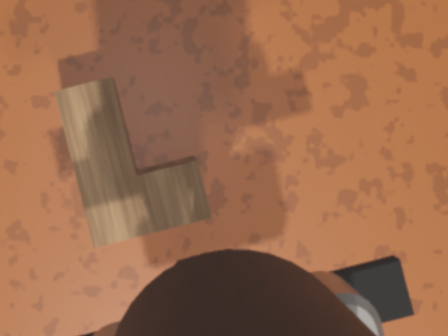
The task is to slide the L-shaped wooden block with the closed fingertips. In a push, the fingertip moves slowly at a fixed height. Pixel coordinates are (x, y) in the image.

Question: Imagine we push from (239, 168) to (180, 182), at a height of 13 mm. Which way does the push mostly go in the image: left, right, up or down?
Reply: left

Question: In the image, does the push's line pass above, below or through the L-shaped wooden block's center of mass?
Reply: Below it

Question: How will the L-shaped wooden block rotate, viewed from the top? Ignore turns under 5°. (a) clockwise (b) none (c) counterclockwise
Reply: a
